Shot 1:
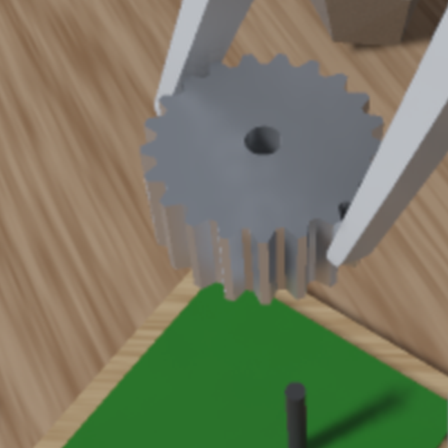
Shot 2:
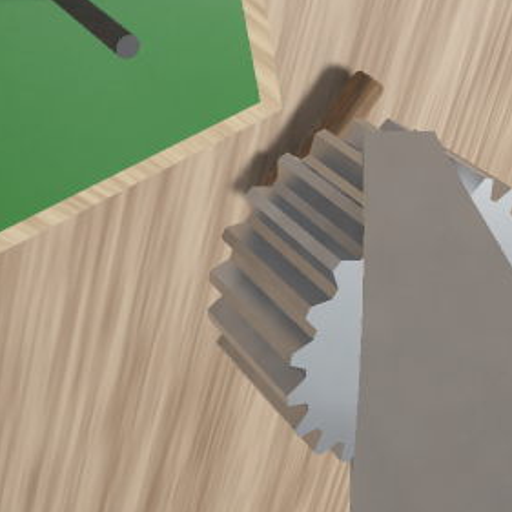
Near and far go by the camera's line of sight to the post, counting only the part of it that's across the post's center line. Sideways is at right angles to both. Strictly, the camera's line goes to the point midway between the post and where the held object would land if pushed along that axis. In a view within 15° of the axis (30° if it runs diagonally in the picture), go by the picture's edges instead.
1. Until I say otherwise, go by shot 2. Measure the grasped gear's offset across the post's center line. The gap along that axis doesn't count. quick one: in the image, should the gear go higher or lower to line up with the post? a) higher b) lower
a
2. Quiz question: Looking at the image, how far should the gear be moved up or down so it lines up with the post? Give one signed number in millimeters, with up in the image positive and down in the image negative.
+4 mm
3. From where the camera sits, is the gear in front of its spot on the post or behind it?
behind
